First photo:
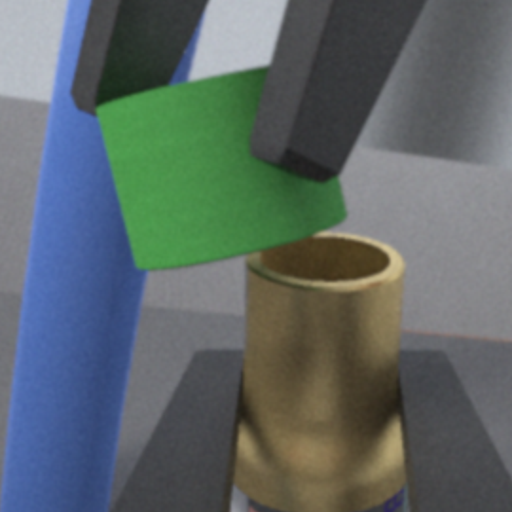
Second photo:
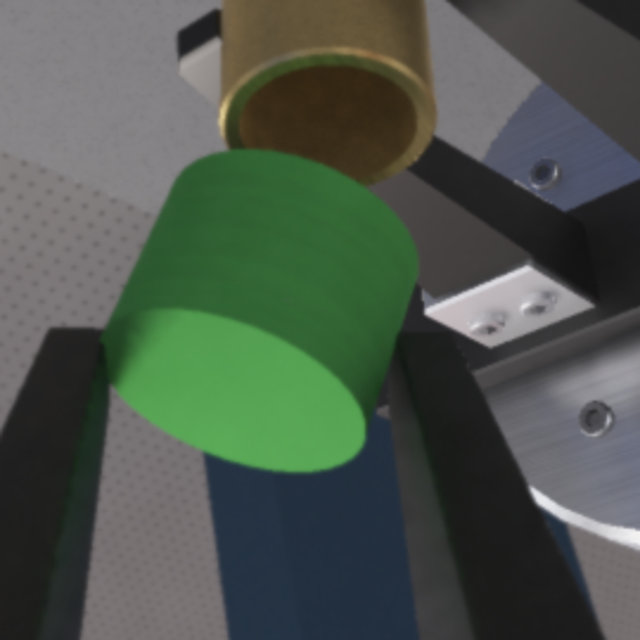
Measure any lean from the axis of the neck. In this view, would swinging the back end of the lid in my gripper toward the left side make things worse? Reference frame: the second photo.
Yes
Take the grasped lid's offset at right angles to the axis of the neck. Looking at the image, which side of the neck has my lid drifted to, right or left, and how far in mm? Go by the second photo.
Left, 4 mm
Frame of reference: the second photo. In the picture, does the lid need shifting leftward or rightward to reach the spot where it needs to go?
It needs shifting rightward.
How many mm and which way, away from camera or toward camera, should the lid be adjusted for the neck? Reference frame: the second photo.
11 mm toward the camera.
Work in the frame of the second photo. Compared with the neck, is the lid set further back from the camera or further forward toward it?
Further back
